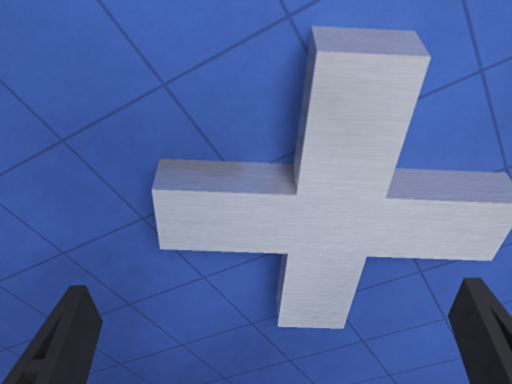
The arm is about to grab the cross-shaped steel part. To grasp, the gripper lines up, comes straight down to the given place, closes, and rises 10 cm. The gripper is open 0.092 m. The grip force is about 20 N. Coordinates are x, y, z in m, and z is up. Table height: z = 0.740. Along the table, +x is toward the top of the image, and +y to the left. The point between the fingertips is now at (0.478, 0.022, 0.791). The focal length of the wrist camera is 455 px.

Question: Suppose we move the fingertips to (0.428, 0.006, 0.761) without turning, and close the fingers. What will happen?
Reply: The fingers miss it, and close on air.

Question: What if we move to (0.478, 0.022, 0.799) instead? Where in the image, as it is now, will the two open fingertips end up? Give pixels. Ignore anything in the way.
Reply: (86, 331) and (465, 325)

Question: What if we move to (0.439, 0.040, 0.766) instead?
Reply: (89, 308) and (347, 303)
